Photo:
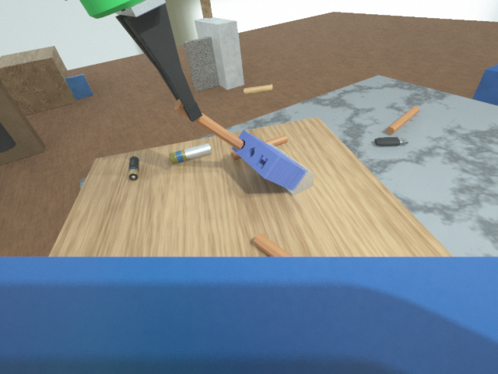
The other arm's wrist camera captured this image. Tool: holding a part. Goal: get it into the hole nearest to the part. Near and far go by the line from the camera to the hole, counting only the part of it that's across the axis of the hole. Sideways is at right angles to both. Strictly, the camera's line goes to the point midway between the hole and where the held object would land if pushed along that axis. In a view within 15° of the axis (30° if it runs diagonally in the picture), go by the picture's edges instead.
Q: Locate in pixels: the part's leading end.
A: [239, 144]
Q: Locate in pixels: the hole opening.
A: [241, 144]
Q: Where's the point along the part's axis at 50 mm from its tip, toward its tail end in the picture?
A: [210, 125]
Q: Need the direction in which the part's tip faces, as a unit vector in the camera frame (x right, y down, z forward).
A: [0.63, 0.32, 0.70]
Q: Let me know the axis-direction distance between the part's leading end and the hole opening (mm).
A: 2.1 mm
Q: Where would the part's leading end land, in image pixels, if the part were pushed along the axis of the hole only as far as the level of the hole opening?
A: [240, 145]
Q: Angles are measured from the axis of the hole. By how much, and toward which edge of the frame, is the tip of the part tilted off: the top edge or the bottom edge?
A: 5° toward the bottom edge
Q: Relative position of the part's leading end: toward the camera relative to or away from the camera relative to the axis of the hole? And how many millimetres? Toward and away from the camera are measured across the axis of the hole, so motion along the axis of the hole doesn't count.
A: Away, 0.2 mm
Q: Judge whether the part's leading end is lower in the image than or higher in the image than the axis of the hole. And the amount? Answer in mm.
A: Lower, 1.2 mm
